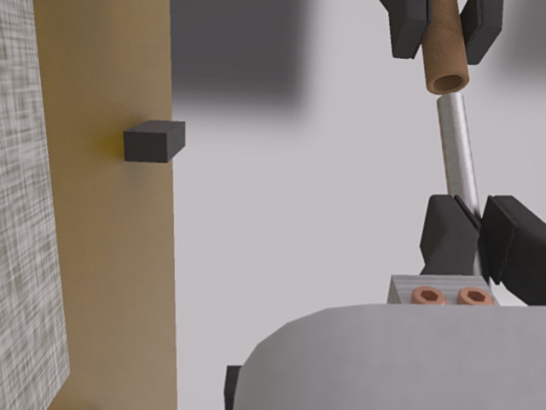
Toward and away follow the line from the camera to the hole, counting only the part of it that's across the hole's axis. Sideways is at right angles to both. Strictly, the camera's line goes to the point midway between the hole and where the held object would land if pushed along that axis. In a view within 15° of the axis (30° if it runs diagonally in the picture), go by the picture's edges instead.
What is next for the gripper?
It's lined up and straight, so push it straight in.
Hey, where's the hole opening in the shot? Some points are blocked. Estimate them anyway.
[447, 84]
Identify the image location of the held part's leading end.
[449, 100]
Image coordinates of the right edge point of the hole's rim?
[462, 81]
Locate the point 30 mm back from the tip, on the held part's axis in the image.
[461, 189]
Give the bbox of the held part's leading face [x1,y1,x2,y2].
[436, 92, 463, 106]
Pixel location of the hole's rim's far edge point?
[448, 92]
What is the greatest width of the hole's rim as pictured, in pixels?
31 px
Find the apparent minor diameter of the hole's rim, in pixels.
15 px
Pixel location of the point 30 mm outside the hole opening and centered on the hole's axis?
[459, 171]
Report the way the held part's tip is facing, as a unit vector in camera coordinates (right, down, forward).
[0.02, -0.94, 0.34]
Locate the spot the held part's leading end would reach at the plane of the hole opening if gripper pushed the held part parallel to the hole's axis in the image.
[447, 84]
